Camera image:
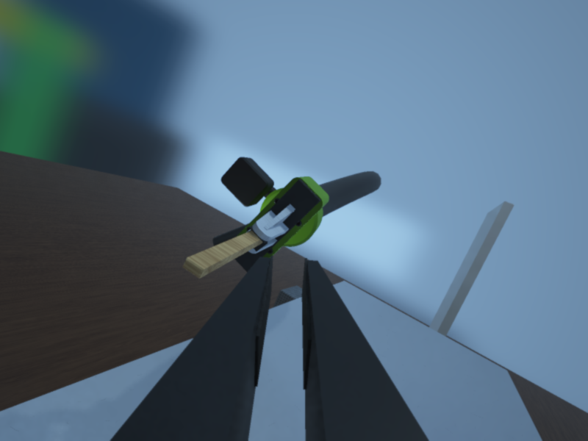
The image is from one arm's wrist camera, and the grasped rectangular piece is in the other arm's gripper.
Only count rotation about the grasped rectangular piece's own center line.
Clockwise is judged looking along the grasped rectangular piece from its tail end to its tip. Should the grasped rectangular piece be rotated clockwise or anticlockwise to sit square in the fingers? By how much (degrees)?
16 deg anticlockwise
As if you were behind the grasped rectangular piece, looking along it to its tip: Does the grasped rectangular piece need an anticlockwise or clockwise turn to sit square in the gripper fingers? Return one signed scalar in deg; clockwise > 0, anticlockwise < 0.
-16
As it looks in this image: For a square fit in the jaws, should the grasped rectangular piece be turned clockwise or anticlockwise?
Clockwise
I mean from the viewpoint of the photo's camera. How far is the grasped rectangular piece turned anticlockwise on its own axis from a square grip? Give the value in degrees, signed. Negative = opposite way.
16
